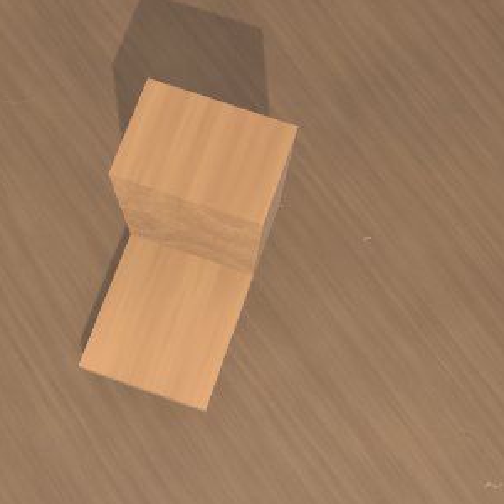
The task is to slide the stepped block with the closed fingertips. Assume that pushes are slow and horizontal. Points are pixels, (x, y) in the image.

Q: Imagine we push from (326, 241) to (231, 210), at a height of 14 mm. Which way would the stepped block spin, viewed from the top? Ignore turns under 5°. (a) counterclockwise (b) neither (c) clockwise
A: a

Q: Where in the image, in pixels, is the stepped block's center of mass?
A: (197, 222)

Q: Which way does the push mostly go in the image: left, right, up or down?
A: left
